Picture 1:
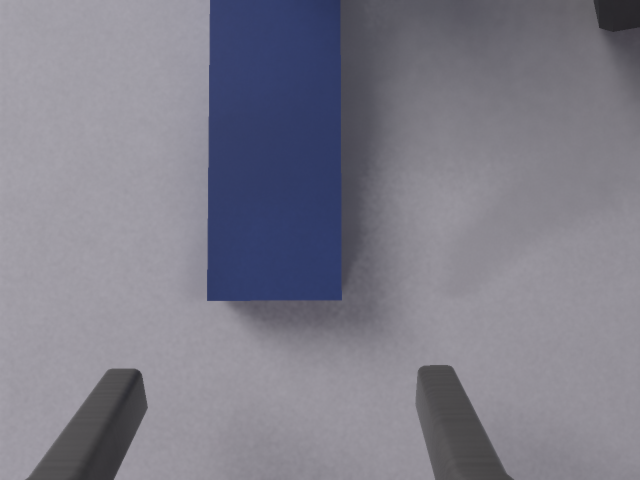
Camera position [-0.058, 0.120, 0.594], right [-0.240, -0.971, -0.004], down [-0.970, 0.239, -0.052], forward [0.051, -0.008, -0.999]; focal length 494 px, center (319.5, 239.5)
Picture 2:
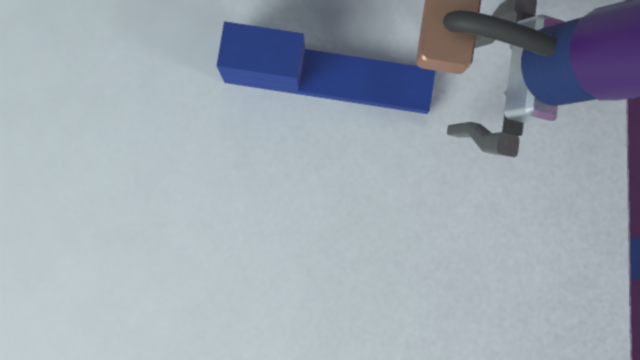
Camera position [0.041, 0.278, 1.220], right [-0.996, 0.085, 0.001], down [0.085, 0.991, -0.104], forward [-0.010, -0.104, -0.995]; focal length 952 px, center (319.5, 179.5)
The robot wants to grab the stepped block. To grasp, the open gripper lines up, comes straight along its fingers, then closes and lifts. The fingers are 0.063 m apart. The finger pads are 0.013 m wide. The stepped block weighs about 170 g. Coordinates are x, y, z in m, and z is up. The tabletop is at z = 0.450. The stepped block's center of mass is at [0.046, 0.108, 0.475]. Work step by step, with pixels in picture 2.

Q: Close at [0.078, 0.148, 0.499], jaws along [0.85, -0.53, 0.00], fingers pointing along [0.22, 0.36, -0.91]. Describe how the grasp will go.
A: Open fingertips: [220, 94] and [292, 131]
Their height above the table: 0.049 m
Way in: clear.
Between the pads: nothing. They close 0.006 m to the side of it.
Answer: The fingers miss it, and close on air.
